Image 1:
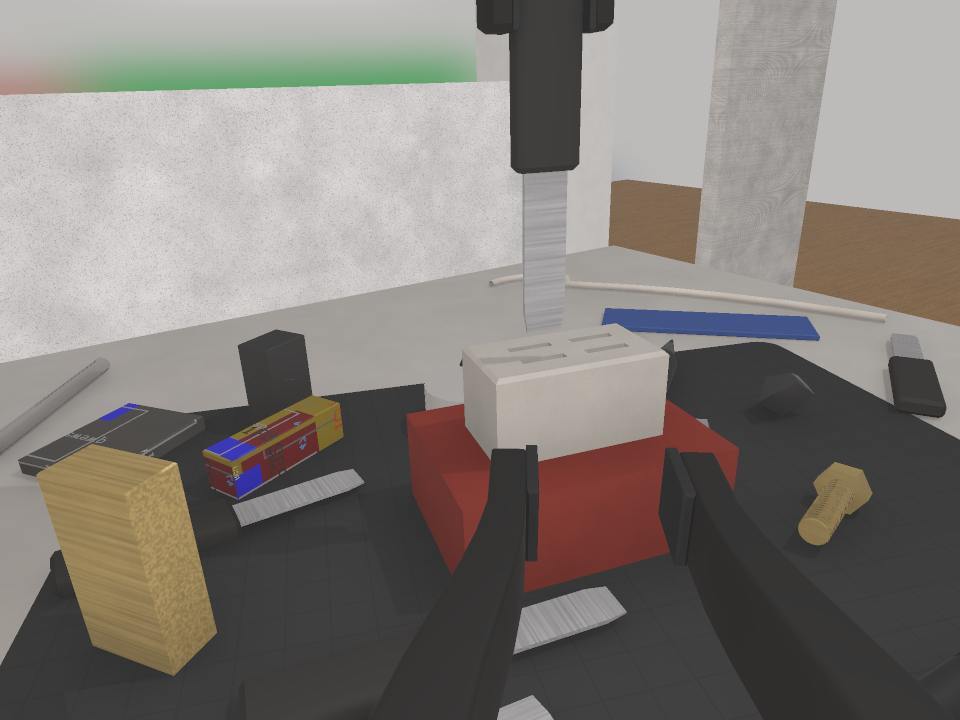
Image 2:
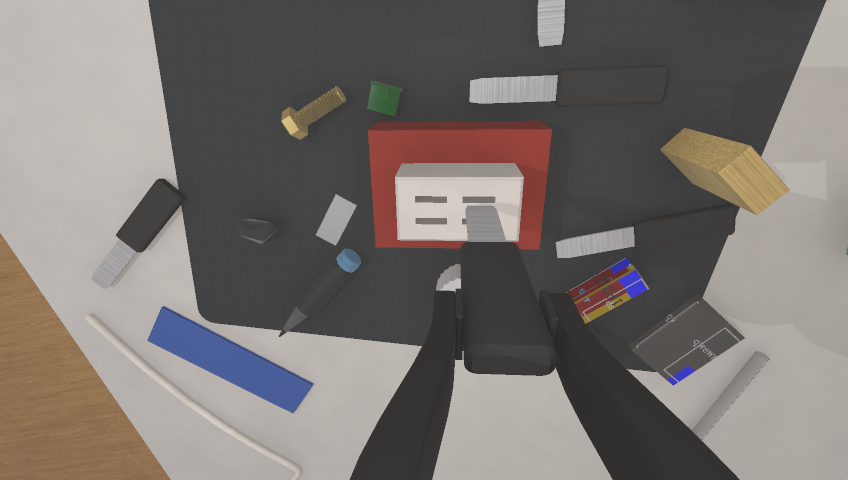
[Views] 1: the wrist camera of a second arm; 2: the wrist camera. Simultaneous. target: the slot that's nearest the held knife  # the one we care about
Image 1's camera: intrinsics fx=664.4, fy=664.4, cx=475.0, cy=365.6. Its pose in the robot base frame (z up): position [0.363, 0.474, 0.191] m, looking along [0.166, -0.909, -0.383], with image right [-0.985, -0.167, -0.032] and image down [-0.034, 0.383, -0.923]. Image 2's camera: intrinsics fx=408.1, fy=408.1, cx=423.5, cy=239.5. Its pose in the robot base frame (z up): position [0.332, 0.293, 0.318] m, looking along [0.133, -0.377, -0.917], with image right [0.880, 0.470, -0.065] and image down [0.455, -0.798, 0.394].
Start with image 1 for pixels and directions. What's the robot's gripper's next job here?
It's lined up and straight, so push it straight in.
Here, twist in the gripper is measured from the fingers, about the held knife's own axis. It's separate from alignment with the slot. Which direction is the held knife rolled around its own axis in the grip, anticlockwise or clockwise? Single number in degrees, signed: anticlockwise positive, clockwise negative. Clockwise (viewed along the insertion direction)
0
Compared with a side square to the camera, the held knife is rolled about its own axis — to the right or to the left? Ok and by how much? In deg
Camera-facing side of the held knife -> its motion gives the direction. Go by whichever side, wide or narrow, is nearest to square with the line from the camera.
25 degrees right
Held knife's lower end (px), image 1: (543, 330)
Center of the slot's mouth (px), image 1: (543, 358)
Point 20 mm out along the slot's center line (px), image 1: (544, 308)
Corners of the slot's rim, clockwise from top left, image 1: (519, 360), (563, 353), (567, 356), (523, 364)
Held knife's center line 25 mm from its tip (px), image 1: (544, 264)
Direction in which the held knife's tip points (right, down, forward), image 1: [0.03, 0.92, 0.38]
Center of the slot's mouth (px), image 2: (478, 199)
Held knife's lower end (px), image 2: (480, 206)
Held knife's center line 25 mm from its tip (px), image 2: (483, 222)
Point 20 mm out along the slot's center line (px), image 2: (481, 211)
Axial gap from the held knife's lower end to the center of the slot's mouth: 11.3 mm
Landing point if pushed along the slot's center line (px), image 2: (478, 199)
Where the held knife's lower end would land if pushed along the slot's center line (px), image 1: (543, 358)
